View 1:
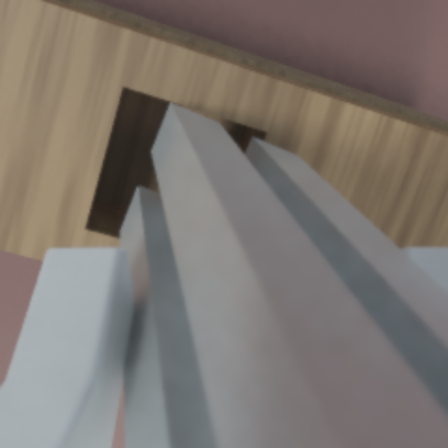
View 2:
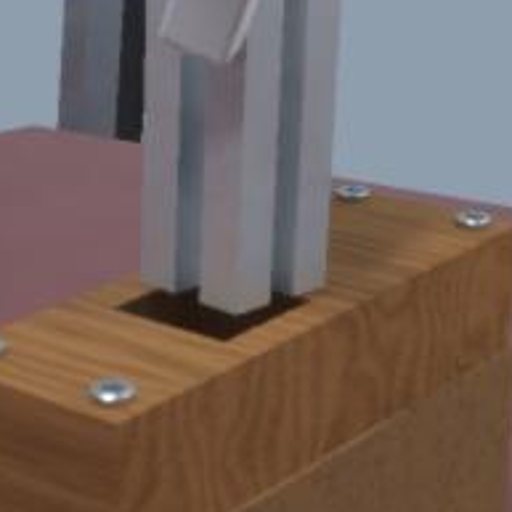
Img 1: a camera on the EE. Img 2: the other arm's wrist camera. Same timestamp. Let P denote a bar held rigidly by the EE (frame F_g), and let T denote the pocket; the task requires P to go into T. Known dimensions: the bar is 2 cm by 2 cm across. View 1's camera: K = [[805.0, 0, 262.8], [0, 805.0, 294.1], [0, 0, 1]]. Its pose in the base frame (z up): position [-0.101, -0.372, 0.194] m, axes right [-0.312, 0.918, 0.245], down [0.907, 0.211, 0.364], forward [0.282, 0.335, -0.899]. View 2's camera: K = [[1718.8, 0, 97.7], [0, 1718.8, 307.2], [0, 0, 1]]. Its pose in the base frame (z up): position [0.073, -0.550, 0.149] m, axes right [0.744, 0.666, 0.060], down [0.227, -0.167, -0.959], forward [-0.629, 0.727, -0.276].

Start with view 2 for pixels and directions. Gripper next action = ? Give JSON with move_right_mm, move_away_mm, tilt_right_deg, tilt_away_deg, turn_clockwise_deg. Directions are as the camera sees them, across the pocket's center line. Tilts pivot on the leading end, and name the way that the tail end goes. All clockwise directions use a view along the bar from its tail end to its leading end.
{"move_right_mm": -3.1, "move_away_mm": -4.0, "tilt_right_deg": -2, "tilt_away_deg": -2, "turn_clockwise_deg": -5}
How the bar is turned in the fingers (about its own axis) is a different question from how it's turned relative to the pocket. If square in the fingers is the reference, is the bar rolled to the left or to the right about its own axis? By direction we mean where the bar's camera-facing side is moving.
Left
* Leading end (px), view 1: [209, 193]
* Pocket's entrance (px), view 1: [175, 180]
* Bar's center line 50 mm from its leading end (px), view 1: [270, 325]
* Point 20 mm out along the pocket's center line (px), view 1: [180, 213]
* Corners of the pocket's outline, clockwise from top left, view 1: [122, 86], [267, 132], [223, 267], [84, 229]
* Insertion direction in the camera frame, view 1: [-0.13, -0.34, 0.93]
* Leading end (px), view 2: [232, 283]
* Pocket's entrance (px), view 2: [211, 304]
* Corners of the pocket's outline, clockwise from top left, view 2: [112, 308], [200, 270], [311, 300], [224, 342]
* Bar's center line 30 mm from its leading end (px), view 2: [240, 91]
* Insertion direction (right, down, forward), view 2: [0.02, 0.93, 0.36]
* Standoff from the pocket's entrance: 2 mm
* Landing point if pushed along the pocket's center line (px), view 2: [232, 295]
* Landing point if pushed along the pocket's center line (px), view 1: [208, 190]
